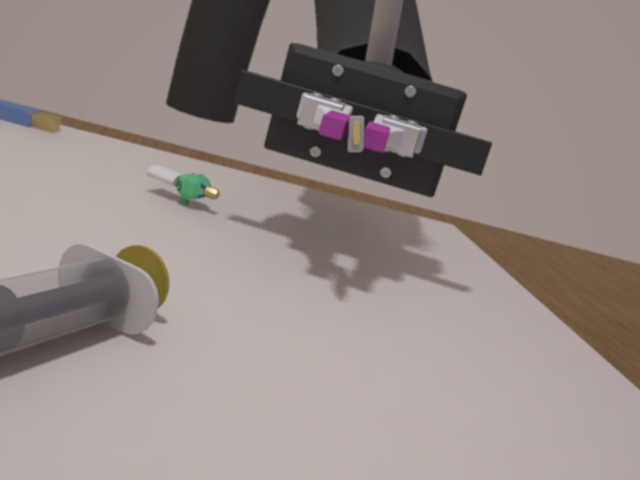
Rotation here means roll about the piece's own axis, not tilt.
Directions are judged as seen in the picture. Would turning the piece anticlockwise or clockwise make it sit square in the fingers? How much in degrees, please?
15° clockwise
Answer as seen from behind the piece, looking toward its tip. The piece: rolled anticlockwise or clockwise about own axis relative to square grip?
clockwise
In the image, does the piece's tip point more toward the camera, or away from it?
toward
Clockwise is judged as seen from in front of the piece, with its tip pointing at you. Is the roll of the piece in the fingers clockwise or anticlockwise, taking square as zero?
anticlockwise
